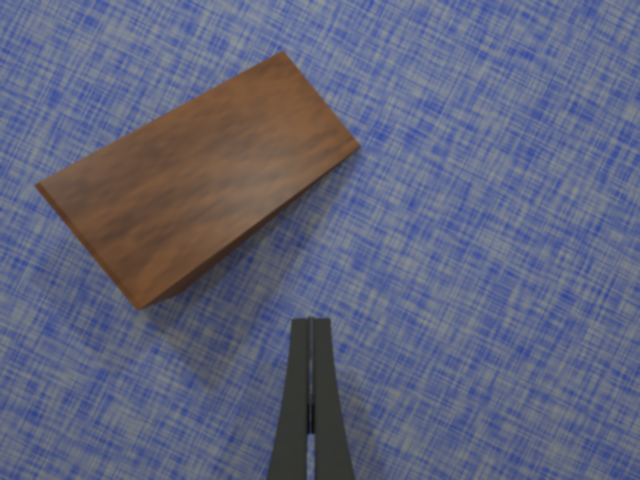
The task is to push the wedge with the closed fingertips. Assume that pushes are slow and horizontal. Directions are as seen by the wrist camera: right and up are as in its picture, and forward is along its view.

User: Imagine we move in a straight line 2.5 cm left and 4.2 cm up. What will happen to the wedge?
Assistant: It slides, and turns counterclockwise by about 5° (seen from above).

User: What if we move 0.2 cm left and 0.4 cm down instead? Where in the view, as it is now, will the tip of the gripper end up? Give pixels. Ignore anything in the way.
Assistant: (305, 343)

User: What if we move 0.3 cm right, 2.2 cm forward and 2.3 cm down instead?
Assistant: (319, 376)
